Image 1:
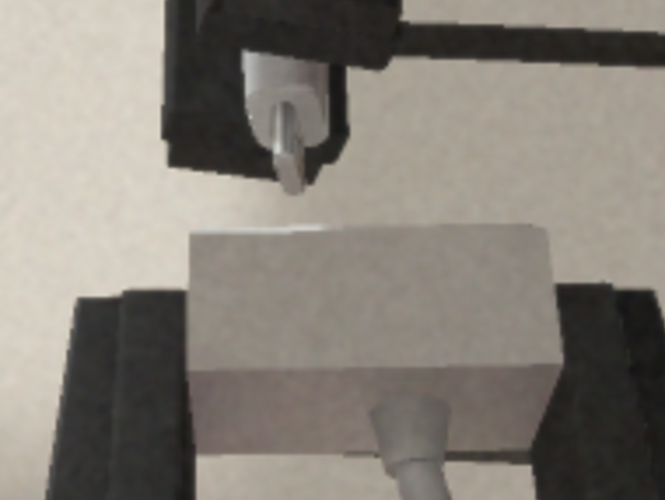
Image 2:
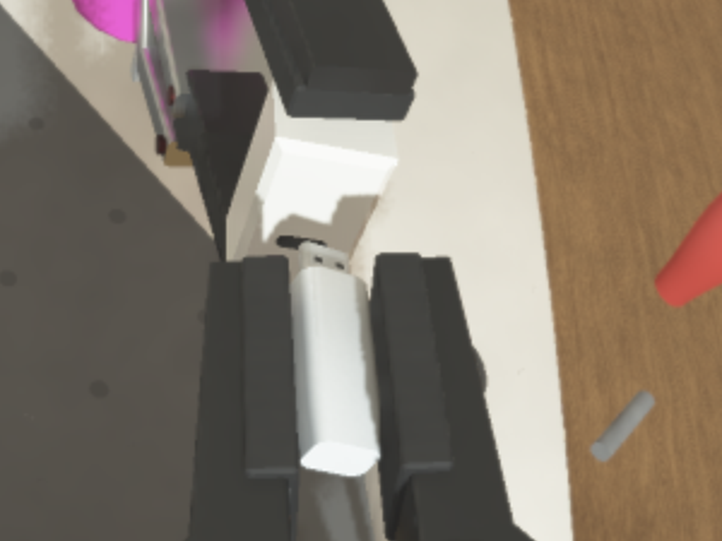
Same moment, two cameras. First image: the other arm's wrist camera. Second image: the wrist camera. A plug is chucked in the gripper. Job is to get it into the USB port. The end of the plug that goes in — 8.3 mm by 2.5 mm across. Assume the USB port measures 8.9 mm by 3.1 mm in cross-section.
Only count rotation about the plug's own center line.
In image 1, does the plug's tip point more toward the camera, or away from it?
Toward
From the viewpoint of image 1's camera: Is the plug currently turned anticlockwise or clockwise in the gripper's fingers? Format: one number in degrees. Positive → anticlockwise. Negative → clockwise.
25
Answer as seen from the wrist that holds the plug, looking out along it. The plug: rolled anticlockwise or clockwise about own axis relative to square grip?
Clockwise
